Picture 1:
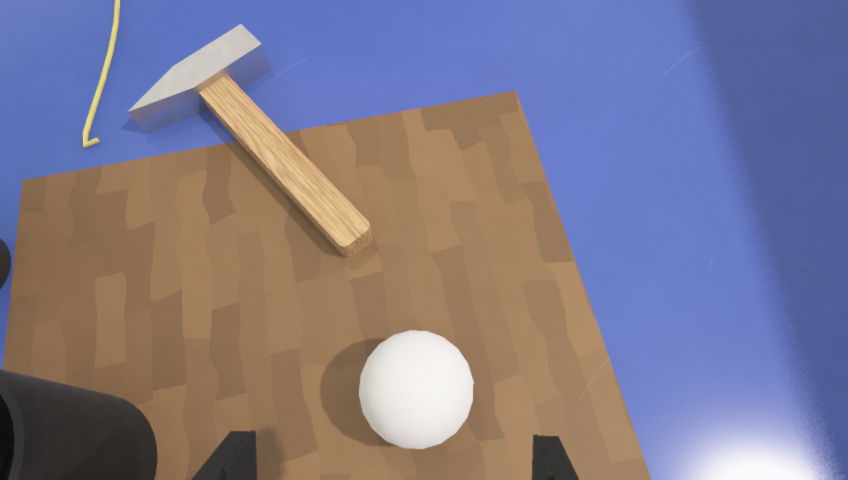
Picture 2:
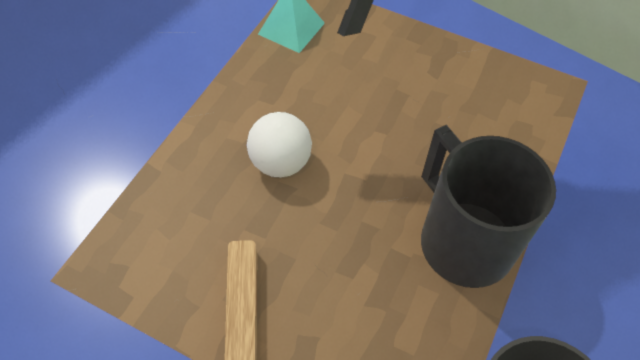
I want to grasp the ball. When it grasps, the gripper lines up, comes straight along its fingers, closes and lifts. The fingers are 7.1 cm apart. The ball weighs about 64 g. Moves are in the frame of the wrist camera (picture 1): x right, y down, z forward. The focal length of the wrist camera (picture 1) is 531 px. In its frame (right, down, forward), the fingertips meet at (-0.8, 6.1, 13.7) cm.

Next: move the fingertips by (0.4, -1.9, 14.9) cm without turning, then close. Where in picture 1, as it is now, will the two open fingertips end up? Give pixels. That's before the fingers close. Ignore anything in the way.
(350, 316) and (482, 318)

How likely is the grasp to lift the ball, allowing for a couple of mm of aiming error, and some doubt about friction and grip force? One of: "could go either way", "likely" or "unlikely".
unlikely

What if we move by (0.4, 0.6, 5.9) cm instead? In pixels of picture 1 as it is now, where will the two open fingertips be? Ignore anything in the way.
(319, 420) and (511, 423)

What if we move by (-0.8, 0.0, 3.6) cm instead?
(267, 424) and (484, 427)

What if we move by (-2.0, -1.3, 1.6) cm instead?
(207, 403) and (452, 406)
